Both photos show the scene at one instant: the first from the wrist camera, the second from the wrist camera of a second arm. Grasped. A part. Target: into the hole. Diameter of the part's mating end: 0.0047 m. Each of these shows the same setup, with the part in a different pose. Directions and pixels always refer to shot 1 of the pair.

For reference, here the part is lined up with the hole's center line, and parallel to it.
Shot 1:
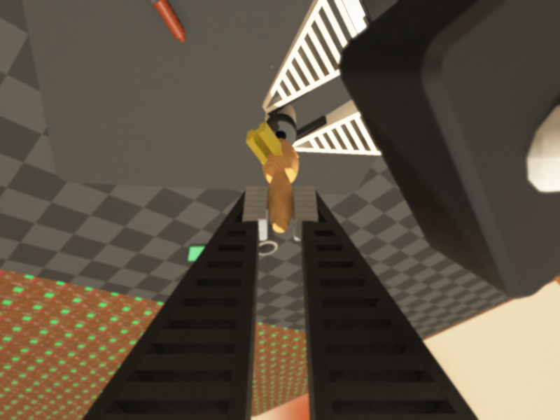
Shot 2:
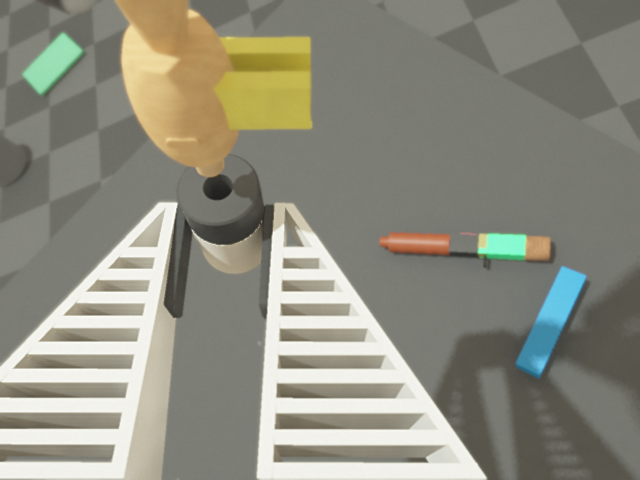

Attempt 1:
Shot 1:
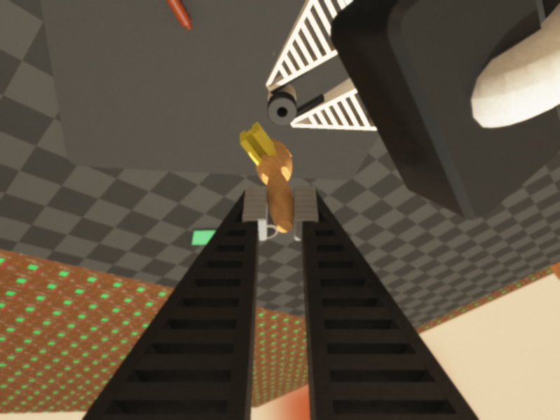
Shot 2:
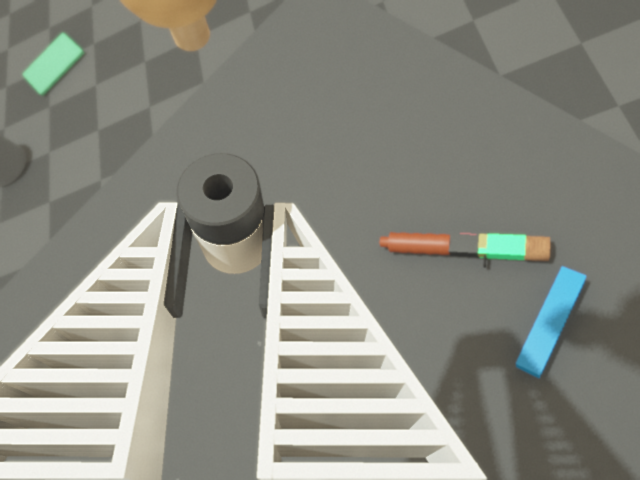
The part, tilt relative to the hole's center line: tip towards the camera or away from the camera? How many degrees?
away, 0.8°
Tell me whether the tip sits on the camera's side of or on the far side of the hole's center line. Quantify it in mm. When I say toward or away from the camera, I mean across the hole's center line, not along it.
far side, 2 mm
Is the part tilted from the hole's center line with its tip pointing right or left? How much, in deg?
left, 5.6°
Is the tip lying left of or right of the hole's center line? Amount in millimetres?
left, 5 mm
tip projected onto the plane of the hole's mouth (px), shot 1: (271, 115)
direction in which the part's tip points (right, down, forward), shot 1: [-0.10, -0.59, 0.80]

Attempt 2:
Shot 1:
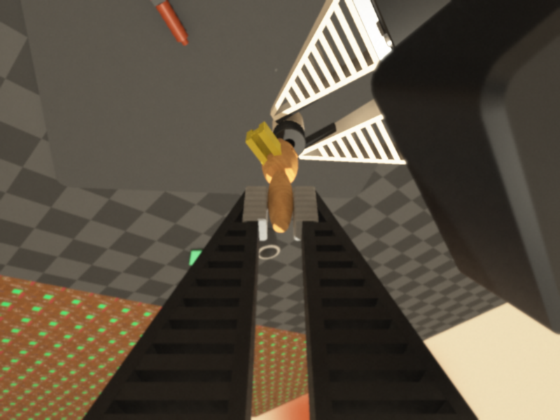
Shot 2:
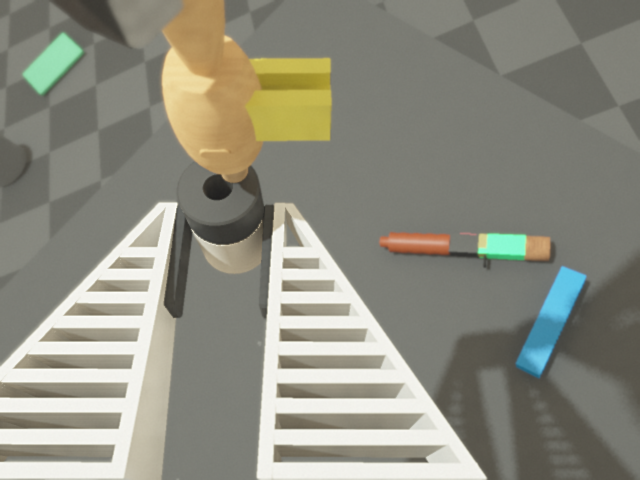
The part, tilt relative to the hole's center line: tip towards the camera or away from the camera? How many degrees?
0.0°
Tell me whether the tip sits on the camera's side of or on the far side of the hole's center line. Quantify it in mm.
camera's side, 1 mm
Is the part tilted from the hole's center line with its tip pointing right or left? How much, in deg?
left, 0.3°
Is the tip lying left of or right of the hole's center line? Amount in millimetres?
left, 4 mm
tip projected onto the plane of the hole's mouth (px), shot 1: (279, 142)
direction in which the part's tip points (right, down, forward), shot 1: [-0.01, -0.59, 0.81]

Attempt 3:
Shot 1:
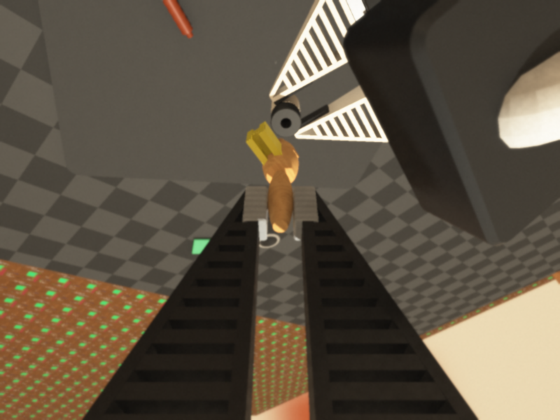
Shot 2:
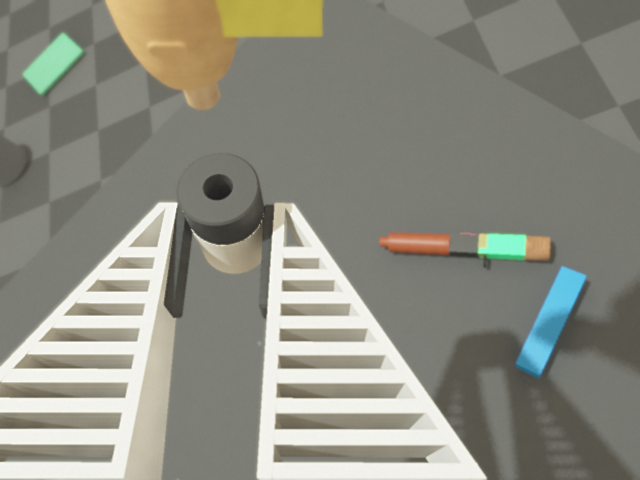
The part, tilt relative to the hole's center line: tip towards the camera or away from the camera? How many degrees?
0.0°
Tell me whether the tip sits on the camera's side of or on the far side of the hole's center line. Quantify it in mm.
0 mm
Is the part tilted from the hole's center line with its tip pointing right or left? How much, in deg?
0.0°
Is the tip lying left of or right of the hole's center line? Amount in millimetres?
left, 3 mm
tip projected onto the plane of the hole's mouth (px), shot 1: (280, 123)
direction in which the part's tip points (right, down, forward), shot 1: [0.00, -0.59, 0.81]

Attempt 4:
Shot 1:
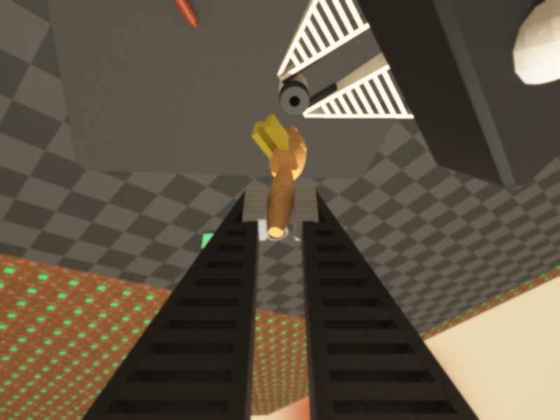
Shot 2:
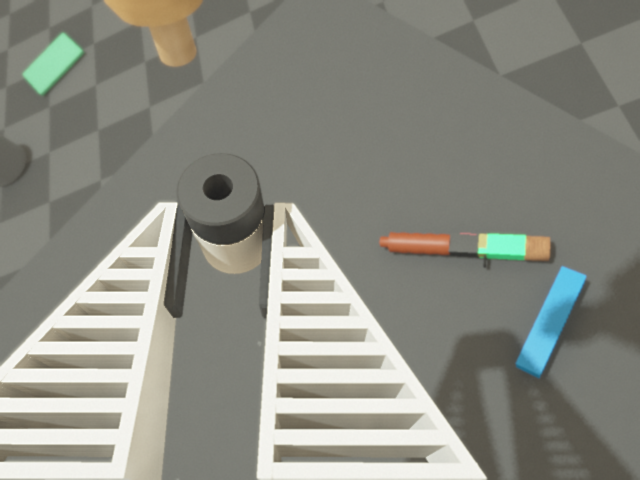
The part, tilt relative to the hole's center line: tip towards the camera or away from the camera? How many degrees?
towards, 8.2°
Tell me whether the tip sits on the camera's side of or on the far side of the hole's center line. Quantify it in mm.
far side, 2 mm
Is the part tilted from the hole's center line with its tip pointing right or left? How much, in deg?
right, 6.8°
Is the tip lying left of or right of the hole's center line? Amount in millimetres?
left, 2 mm
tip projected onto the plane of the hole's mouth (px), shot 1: (290, 105)
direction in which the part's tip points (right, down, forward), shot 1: [0.10, -0.70, 0.70]
